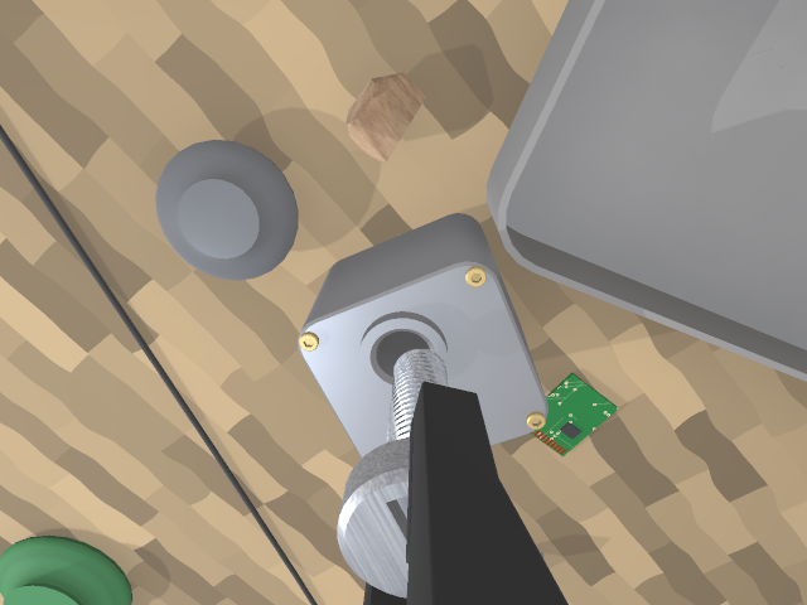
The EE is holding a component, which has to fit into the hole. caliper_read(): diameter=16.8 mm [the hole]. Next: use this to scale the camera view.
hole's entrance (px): (403, 358)
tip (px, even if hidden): (420, 371)
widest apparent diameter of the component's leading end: 49 px
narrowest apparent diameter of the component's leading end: 44 px
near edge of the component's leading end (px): (421, 349)
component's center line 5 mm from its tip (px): (420, 379)
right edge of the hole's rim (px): (430, 360)
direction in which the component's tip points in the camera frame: [0.03, -0.35, 0.94]
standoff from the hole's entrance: 5.8 mm
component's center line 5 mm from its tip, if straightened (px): (420, 380)
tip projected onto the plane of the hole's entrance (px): (420, 361)
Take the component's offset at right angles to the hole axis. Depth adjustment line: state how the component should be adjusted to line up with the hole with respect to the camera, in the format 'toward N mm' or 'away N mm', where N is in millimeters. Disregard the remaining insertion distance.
toward 0.7 mm
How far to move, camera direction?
0.7 mm toward the camera.
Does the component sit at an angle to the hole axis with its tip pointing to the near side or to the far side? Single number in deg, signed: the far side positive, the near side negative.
4
